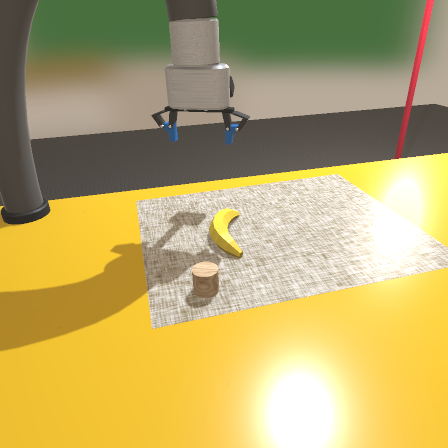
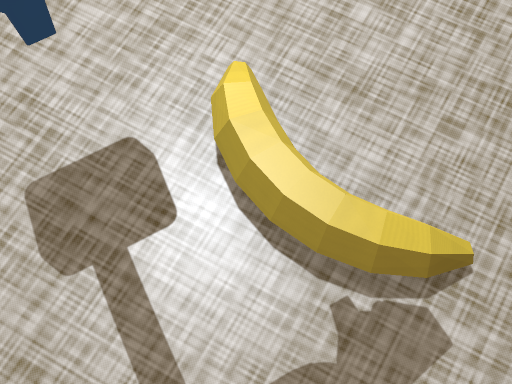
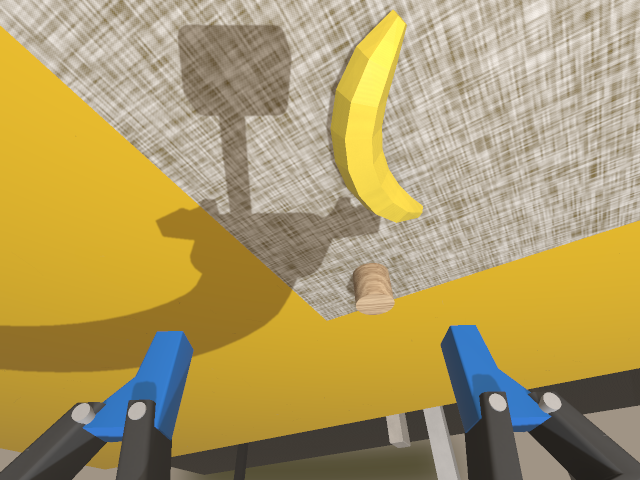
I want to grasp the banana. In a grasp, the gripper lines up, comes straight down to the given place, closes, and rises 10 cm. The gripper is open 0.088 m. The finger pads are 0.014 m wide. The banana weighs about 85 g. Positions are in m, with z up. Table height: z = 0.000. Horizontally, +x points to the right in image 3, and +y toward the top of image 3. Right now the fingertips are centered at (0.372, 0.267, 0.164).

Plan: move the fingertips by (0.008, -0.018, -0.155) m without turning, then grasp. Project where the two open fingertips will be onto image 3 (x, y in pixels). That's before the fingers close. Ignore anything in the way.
(260, 144) and (388, 142)

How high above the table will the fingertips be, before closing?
0.009 m

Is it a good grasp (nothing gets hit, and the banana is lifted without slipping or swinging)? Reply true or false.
true
